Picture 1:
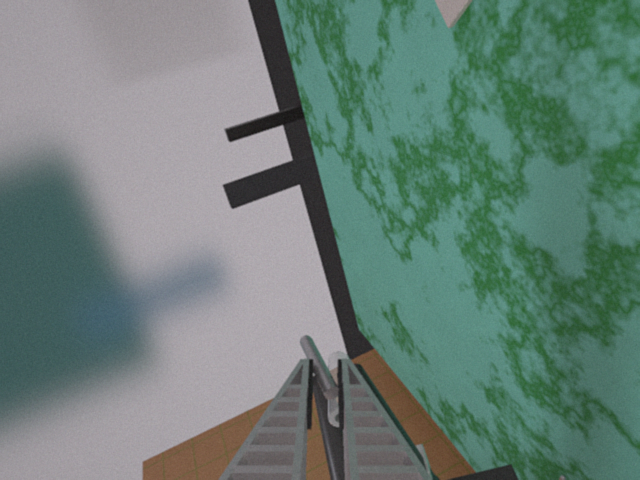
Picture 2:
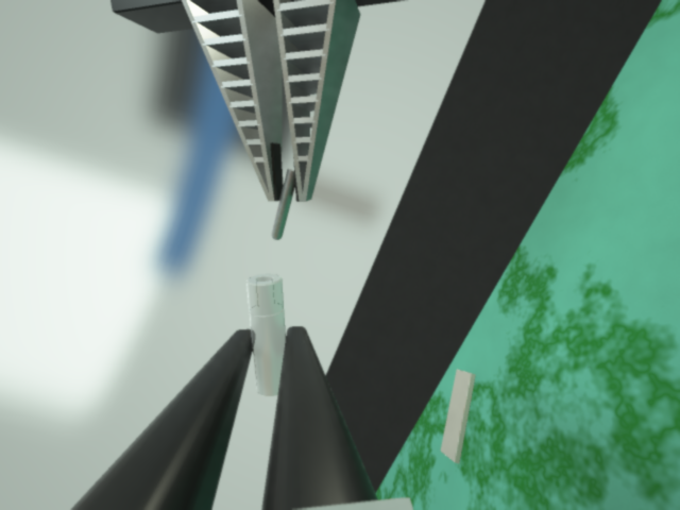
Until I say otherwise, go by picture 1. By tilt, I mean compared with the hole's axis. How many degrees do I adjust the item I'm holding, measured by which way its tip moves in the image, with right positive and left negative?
19°

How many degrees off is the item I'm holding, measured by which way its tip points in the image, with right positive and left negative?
-19°

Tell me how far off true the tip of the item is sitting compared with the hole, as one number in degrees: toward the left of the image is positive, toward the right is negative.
19°

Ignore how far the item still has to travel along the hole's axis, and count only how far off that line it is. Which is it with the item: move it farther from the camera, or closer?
Move it farther from the camera, 37.2 mm.

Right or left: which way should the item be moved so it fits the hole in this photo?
right

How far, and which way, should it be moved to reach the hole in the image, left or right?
13.1 mm right

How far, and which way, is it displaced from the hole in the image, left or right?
13.1 mm left
